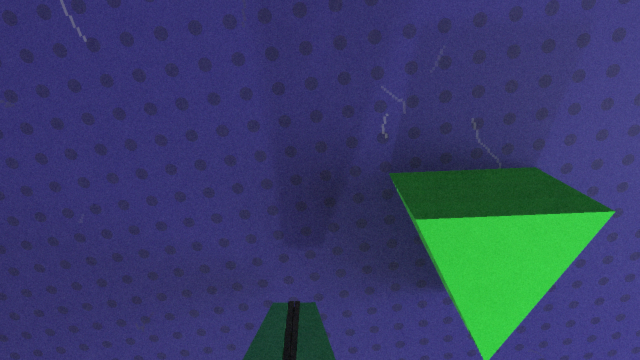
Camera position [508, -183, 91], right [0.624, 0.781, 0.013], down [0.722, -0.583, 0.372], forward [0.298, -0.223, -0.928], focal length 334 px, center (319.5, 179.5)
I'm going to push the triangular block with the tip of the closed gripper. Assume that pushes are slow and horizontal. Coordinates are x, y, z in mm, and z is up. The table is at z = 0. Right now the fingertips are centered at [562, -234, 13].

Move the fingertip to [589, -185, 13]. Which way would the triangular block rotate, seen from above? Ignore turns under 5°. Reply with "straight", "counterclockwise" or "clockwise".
counterclockwise

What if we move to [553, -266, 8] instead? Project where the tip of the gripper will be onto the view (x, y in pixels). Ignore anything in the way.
[202, 335]
